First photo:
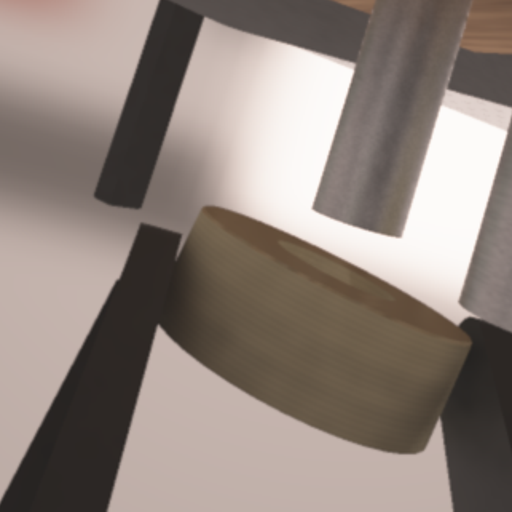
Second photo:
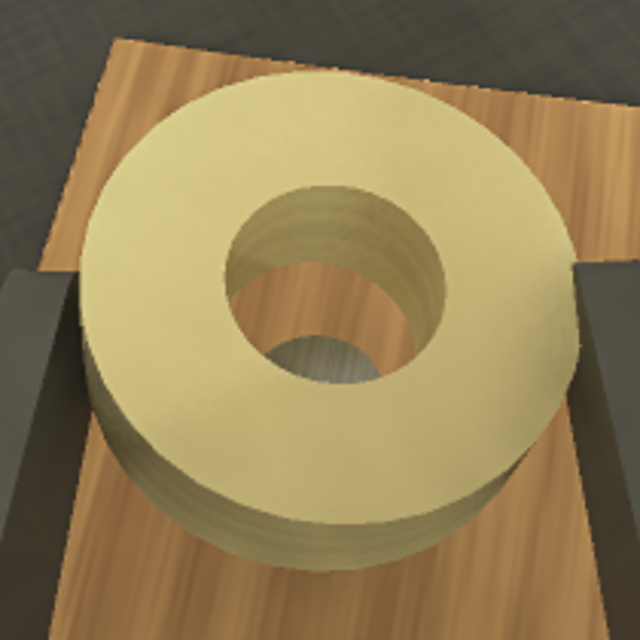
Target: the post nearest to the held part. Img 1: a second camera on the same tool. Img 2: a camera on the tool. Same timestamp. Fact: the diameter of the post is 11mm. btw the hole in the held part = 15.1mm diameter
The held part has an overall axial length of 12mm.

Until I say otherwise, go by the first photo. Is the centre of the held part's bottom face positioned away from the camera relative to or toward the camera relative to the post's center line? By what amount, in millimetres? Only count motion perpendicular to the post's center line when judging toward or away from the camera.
away, 1.3 mm

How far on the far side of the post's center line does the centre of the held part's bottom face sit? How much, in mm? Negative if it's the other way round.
1.3

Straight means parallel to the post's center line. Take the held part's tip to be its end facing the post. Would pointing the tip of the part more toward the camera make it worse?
No

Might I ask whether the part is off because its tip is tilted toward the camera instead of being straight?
No

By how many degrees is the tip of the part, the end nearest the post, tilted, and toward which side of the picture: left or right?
9° to the right
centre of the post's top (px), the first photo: (356, 222)
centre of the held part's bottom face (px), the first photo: (336, 270)
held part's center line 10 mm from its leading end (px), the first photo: (298, 351)
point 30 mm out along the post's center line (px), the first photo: (277, 485)
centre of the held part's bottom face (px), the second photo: (315, 351)
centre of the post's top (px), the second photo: (314, 398)
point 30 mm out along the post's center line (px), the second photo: (293, 210)
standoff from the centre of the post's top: 6.0 mm
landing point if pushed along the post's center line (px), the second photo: (318, 382)
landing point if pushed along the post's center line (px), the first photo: (351, 220)
